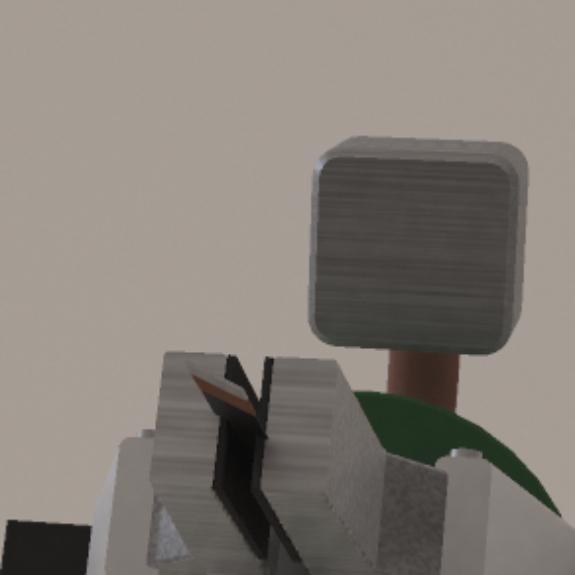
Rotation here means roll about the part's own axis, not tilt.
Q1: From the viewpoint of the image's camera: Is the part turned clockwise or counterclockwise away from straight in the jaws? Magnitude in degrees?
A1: 23 degrees clockwise
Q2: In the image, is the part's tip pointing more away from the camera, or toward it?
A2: Toward
